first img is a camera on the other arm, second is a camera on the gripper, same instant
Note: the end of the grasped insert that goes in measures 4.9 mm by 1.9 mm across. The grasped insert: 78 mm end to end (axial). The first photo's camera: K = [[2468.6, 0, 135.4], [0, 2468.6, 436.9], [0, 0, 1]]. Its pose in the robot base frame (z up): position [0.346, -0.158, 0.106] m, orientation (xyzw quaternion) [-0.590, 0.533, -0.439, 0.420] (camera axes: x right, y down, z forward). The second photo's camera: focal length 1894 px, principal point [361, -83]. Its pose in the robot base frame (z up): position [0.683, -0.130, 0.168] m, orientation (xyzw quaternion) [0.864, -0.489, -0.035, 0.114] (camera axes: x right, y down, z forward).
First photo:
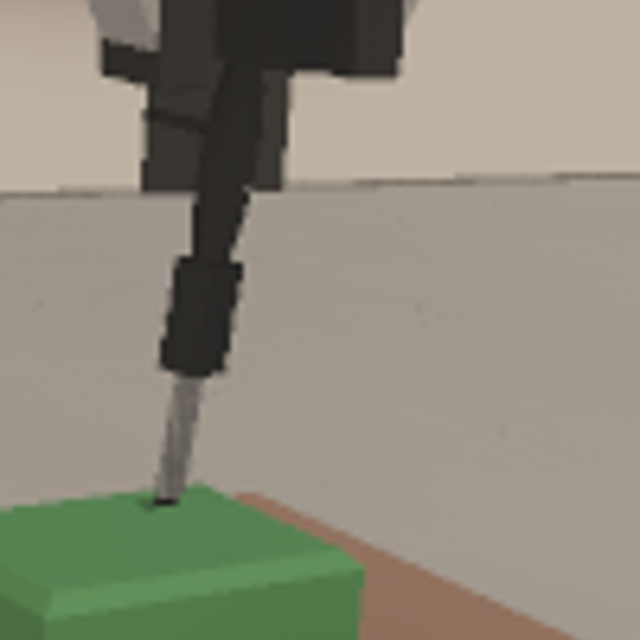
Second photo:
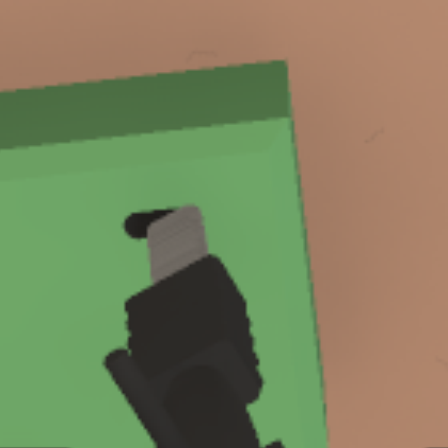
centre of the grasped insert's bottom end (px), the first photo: [169, 496]
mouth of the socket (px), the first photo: [158, 503]
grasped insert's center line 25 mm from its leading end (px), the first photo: [205, 292]
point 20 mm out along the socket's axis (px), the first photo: [171, 339]
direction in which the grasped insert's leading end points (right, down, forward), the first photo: [-0.16, 0.96, 0.23]
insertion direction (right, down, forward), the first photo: [-0.07, 0.96, 0.26]
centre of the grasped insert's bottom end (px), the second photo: [174, 223]
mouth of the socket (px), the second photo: [156, 223]
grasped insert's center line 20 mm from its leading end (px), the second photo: [189, 333]
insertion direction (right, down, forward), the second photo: [-0.05, -0.23, 0.97]
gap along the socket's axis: 1 mm
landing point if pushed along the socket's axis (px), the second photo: [174, 220]
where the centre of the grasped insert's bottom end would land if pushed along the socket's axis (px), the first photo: [168, 501]
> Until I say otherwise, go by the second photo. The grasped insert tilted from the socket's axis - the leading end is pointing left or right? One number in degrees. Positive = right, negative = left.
-5.8
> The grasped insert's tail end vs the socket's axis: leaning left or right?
right
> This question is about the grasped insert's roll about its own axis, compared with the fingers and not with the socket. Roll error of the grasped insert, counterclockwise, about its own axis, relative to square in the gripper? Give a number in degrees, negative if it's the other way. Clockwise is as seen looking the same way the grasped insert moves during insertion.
27.6
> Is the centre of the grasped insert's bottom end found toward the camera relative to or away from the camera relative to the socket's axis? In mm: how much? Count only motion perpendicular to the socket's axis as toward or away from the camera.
1 mm toward
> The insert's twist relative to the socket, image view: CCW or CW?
CCW
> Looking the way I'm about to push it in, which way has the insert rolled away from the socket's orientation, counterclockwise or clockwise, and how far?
Counterclockwise, 21.8°.
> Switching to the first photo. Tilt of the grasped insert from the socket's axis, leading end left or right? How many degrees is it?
5.4° left
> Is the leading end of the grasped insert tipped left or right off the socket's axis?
left
